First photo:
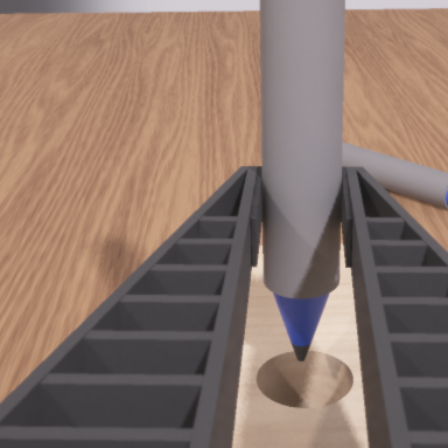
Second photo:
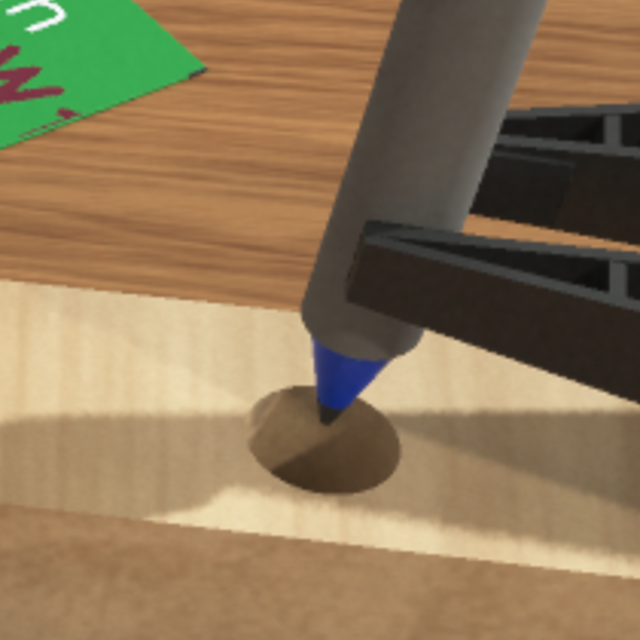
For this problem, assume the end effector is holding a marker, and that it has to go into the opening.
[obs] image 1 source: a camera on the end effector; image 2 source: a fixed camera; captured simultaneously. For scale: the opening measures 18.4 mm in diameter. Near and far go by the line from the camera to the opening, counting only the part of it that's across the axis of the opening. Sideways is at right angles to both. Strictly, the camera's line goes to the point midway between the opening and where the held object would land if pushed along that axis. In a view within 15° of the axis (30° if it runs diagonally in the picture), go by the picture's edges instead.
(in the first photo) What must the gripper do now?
It's lined up and straight, so guide it straight in.

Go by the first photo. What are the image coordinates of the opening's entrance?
[304, 377]

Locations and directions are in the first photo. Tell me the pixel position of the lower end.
[301, 359]

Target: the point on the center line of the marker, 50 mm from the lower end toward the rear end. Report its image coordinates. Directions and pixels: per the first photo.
[302, 102]

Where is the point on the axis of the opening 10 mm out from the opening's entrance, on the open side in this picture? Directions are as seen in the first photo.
[305, 331]

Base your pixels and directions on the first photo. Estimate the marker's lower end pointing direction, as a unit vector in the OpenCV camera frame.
[0.00, 0.95, 0.31]

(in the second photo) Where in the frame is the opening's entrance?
[322, 439]

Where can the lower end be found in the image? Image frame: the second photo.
[325, 421]

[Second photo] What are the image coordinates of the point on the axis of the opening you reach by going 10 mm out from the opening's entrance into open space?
[343, 379]

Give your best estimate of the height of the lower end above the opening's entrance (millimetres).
4 mm

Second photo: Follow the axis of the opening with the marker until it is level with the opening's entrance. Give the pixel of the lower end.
[318, 443]

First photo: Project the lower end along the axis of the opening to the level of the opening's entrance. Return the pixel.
[301, 376]
